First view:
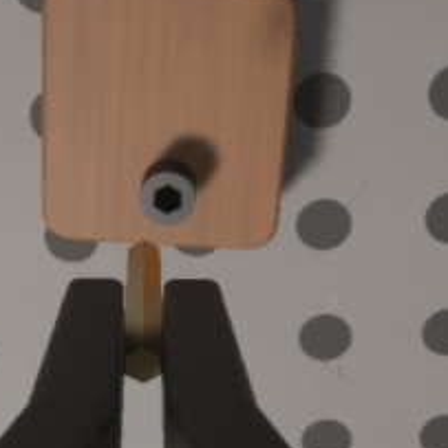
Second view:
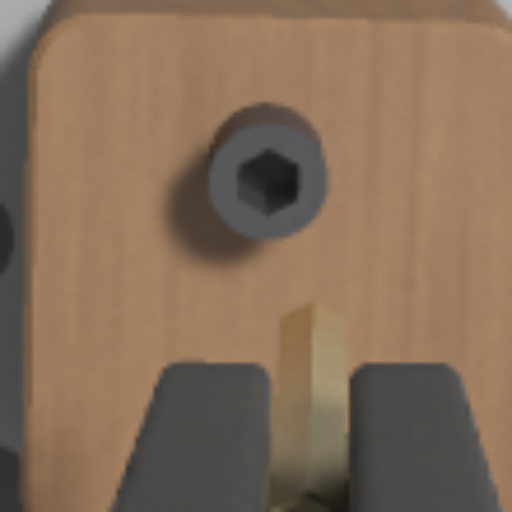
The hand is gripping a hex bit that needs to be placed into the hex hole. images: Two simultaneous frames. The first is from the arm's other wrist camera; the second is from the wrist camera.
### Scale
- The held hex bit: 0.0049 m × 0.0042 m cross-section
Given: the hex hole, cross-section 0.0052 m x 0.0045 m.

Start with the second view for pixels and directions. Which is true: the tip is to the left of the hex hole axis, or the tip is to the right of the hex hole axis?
right

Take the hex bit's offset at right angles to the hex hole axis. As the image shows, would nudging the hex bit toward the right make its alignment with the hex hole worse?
Yes

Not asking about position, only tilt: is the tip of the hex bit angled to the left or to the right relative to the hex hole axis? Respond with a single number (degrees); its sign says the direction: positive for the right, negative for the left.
3

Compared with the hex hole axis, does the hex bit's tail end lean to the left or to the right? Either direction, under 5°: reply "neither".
neither

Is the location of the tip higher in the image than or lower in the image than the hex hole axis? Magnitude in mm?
lower, 2.7 mm

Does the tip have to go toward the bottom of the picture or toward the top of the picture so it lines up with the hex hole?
up

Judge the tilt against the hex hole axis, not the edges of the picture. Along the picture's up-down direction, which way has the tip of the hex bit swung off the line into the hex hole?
Upward

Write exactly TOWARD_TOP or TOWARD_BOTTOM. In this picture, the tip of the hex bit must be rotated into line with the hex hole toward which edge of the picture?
TOWARD_BOTTOM
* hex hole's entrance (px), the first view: (167, 199)
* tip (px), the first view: (144, 256)
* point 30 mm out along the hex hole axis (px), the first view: (158, 278)
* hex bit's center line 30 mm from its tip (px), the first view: (143, 355)
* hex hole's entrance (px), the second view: (268, 182)
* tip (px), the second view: (313, 334)
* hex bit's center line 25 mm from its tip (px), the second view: (309, 482)
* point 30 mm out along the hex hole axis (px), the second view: (283, 300)
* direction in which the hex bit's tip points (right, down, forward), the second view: [0.01, -0.22, 0.97]
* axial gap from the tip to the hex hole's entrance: 28.9 mm
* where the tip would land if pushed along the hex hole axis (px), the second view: (296, 217)
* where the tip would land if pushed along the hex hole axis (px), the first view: (154, 182)
